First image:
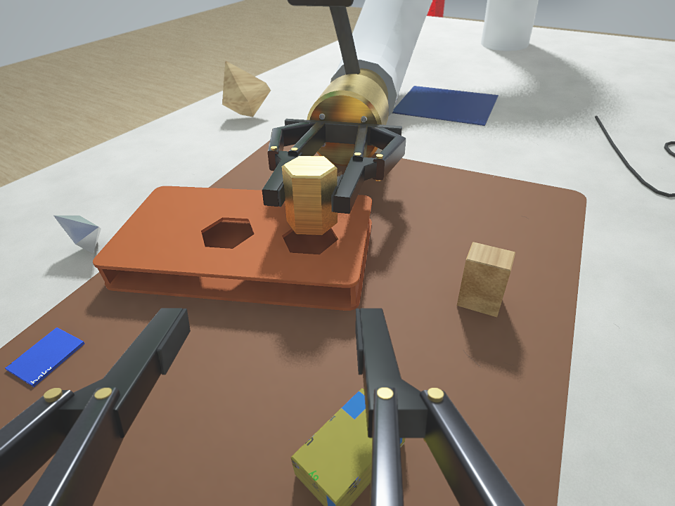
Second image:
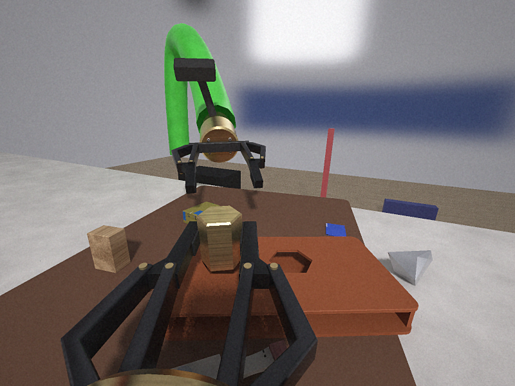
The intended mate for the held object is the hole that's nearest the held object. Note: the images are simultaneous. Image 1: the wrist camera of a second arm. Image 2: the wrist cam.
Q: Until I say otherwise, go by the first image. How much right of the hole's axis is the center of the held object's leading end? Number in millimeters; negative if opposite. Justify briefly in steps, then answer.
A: Lower end at x=312, y=223, hole at x=309, y=237
Gap along the axis ≈ 6.4 mm
Pushed straight in, it lands at x=312, y=231
Its miss has a component of 3.5 px right
Scale that way ≈ 1.52 px/mm
Offset = 3.5 / 1.52 = 2.3 mm
Final answer: 2.3
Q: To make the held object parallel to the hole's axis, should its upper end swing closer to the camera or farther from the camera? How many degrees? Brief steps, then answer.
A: If it were straight, the held object would be seen about 54° from end-on
It's seen about 57° from end-on
Its upper end leans 57 - 54 = 3° farther from the camera, so its lower end points closer to the camera
Final answer: Closer, 3°
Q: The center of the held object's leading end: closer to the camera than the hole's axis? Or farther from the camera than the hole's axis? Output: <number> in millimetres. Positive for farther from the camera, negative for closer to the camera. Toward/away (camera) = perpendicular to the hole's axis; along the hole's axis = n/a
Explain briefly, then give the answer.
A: The first image: lower end at x=312, y=223, hole at x=309, y=237
The second image: lower end at x=222, y=259, hole at x=224, y=261
Let g be the gap along the axis, d the offset away from the first image's camera, and s the offset to the right in the first image
s ≈ 2.3 mm
In the first image it looks 8.9 mm out along the axis: 0.79 g + 0.62 d = 8.9
In the second image it looks 1.5 mm out along the axis: 0.82 g - 0.57 d - 0.09 s = 1.5
Solving: g = 6.4 mm, d = 6.2 mm
Final answer: 6.2
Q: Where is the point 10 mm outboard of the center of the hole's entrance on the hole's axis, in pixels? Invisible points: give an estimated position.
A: x=308, y=225
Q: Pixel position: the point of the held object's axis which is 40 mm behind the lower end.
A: x=309, y=167
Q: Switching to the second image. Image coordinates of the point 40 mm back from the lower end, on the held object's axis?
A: x=219, y=215
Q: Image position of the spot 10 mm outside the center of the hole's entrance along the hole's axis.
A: x=224, y=250
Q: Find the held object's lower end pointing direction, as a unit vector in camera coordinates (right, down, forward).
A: [0.00, 0.92, 0.38]
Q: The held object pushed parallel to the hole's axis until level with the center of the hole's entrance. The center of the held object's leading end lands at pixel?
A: x=222, y=265
